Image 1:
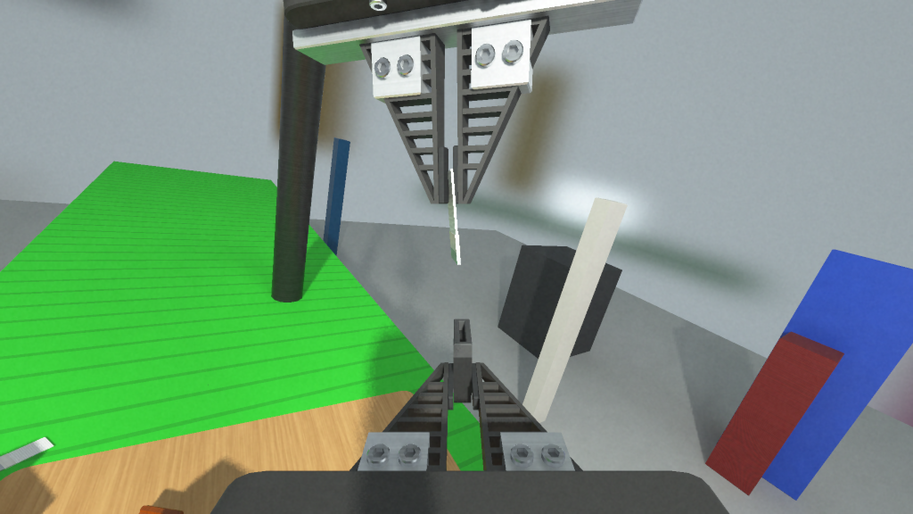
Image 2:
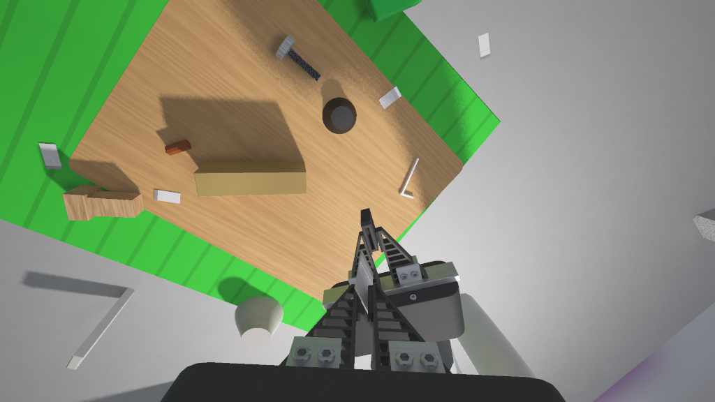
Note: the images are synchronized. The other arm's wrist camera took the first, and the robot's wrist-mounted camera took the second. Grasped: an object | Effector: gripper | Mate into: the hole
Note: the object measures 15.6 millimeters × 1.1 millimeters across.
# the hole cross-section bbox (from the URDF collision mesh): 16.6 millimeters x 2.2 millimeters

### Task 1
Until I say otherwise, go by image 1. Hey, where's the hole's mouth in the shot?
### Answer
(462, 330)
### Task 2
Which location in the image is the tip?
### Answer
(455, 260)
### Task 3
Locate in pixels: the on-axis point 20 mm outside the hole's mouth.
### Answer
(462, 279)
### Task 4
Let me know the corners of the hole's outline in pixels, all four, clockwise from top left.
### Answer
(459, 320), (464, 320), (465, 341), (459, 341)
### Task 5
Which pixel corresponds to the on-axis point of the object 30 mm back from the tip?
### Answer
(449, 174)
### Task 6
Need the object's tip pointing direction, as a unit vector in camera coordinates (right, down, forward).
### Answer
[0.08, 0.98, 0.19]
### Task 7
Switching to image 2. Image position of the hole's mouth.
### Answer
(370, 238)
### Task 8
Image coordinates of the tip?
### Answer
(366, 262)
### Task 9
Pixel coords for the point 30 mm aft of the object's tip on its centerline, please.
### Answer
(362, 300)
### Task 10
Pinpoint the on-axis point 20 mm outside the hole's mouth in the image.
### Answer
(371, 257)
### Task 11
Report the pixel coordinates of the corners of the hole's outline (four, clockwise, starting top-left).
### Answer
(365, 228), (368, 227), (375, 249), (371, 249)
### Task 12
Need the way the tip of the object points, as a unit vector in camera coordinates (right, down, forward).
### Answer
[0.11, -0.36, 0.93]
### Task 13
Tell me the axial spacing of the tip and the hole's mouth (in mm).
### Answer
26.6 mm
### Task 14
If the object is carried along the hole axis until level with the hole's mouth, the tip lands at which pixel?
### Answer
(365, 237)
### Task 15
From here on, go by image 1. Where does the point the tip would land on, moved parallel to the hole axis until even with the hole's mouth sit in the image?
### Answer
(455, 328)
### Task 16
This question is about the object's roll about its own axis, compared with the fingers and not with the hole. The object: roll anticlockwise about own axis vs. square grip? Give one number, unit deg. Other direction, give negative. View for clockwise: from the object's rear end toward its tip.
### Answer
26
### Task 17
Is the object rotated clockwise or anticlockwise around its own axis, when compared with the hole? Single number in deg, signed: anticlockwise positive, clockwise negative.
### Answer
8
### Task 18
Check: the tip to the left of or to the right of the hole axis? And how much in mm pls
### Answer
left, 2.4 mm
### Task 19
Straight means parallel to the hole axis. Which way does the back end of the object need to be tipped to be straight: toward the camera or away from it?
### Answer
The back end needs to be tipped toward the camera.
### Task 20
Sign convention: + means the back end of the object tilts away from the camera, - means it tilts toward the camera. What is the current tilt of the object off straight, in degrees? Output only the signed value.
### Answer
+5
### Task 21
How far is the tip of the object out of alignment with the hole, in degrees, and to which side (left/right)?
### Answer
4 degrees, right
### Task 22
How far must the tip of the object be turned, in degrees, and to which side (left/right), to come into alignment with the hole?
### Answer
4 degrees, left
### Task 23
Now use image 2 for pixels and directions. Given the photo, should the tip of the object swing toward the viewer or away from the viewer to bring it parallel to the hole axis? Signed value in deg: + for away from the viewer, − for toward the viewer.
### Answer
-4
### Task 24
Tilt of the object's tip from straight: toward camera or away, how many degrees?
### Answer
Away, 4°
